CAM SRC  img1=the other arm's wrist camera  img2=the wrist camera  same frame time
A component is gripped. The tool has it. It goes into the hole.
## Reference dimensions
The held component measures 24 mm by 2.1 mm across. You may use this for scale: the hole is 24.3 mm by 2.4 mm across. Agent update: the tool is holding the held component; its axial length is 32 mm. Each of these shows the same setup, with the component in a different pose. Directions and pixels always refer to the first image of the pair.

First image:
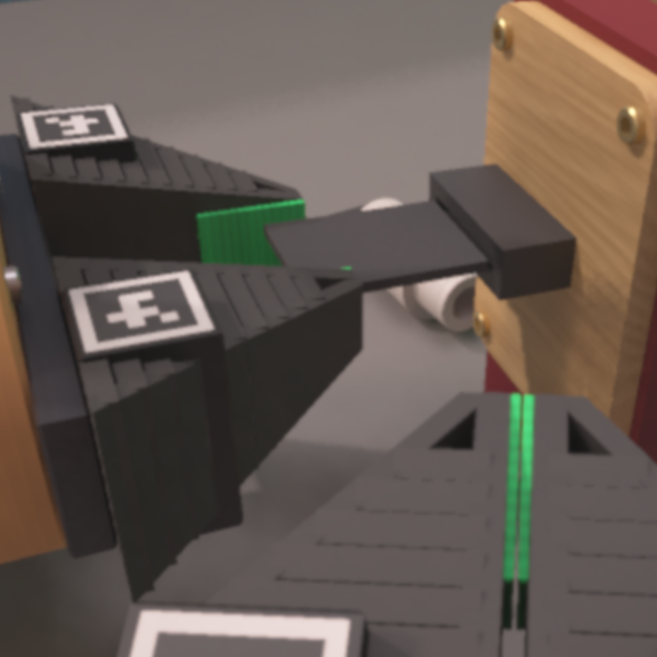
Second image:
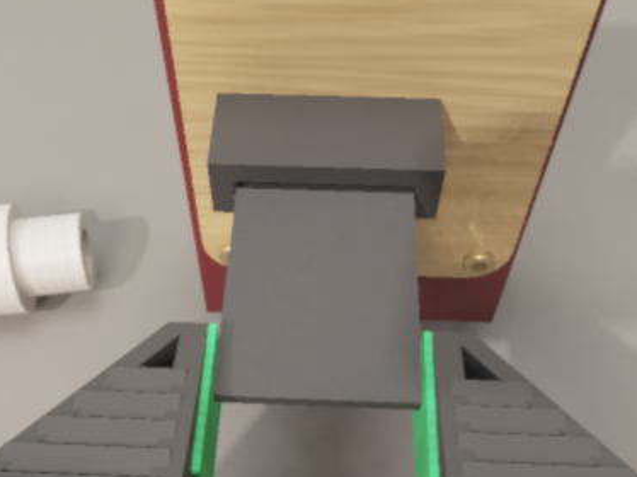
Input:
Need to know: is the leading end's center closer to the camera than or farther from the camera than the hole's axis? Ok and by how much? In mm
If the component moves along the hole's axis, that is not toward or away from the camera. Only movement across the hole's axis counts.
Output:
0 mm
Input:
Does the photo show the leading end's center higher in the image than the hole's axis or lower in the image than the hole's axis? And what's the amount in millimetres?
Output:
0 mm
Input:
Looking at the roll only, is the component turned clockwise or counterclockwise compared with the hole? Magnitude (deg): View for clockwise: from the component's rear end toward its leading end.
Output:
0°
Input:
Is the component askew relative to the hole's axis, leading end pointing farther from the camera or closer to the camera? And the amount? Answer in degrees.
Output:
0°
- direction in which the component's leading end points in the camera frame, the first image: [0.91, -0.21, 0.37]
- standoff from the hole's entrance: 1 mm

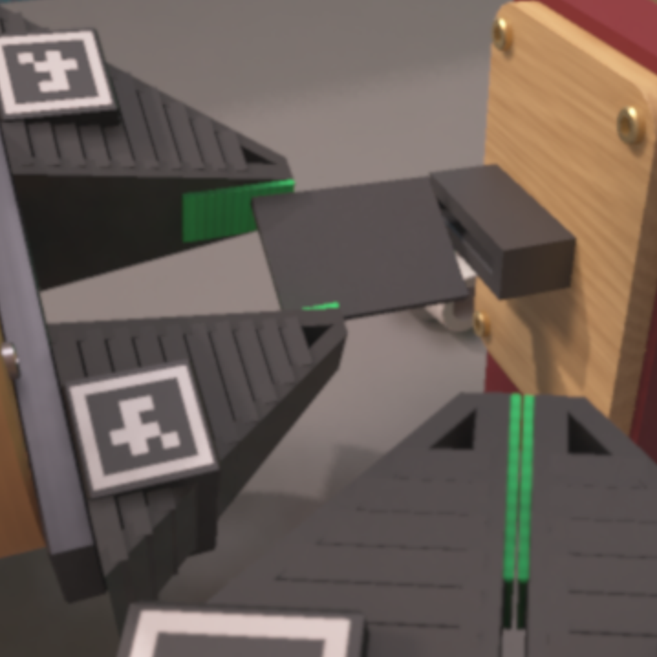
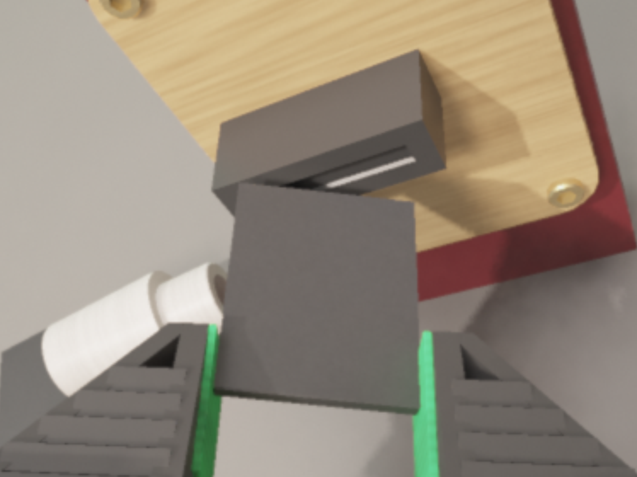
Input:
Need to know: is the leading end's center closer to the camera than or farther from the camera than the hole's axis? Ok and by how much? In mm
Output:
0 mm
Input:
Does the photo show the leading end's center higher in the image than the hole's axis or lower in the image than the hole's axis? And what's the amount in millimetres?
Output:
0 mm
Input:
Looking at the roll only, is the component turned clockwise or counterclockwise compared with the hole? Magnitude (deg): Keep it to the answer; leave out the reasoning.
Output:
33° clockwise
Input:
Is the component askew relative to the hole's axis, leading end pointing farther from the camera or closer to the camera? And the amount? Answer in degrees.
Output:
0°
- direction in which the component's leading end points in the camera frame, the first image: [0.90, -0.20, 0.38]
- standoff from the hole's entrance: 3 mm

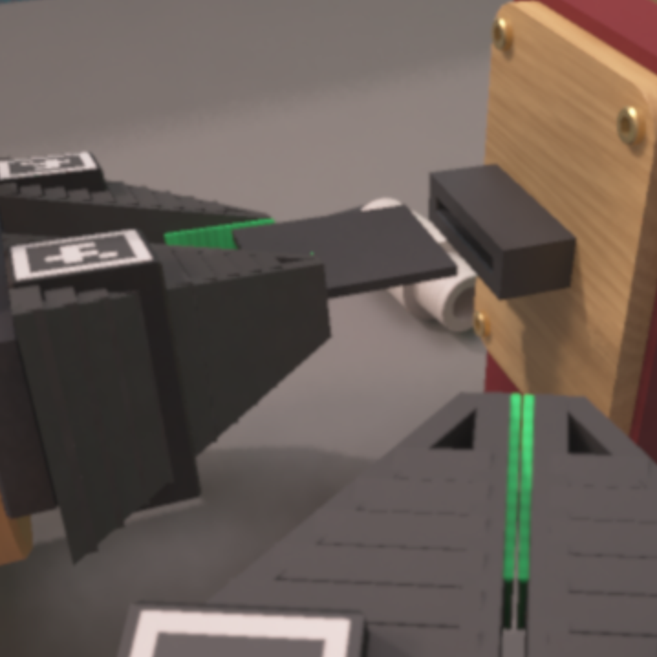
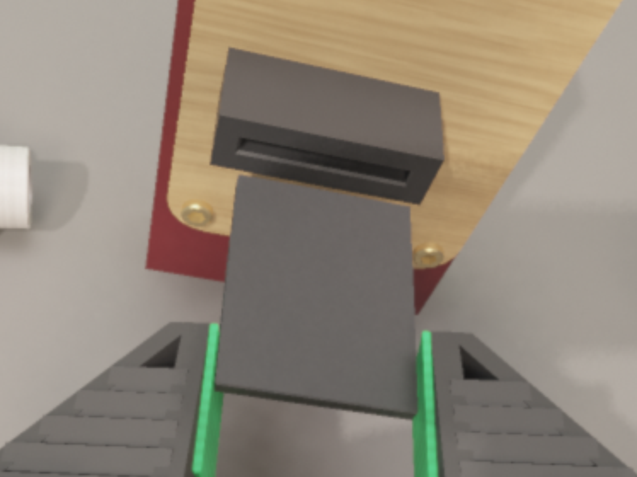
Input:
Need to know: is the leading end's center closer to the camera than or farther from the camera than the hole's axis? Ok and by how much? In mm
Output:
0 mm
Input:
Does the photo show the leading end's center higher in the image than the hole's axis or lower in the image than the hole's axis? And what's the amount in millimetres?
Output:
0 mm
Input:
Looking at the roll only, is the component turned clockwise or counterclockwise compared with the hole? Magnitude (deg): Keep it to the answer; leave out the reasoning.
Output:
0°
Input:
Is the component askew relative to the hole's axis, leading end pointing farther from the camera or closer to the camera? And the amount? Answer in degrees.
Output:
0°
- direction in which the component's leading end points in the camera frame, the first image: [0.90, -0.21, 0.37]
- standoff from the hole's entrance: 6 mm

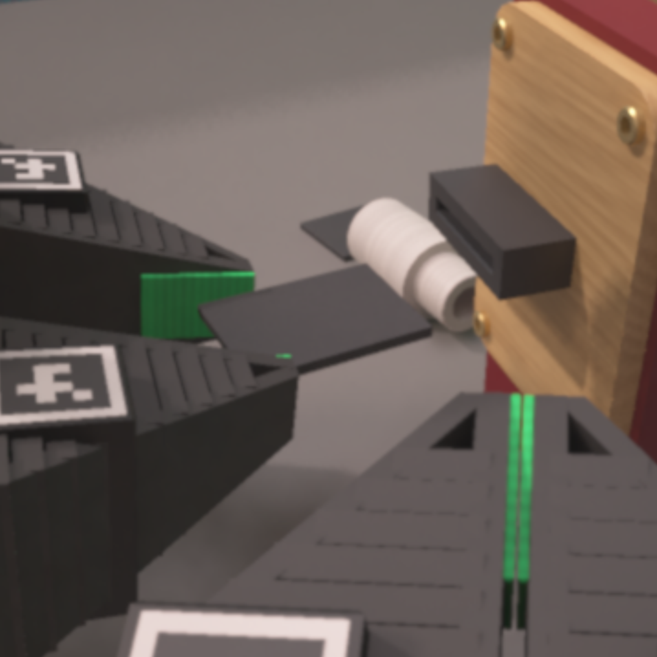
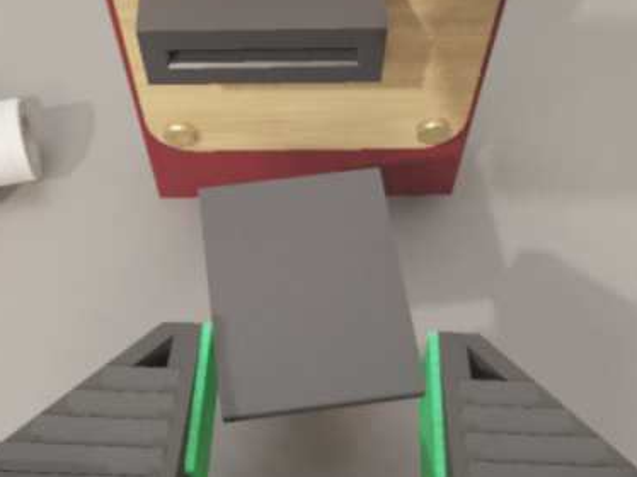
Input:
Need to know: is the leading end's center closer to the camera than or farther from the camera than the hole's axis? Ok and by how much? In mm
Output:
2 mm farther
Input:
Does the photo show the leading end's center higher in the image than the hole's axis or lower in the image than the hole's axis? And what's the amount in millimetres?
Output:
9 mm lower
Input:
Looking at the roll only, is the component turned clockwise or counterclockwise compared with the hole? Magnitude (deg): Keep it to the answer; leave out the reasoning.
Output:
0°
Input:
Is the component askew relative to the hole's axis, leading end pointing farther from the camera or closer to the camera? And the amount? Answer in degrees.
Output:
6° farther
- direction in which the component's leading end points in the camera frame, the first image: [0.84, -0.29, 0.45]
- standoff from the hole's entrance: 13 mm
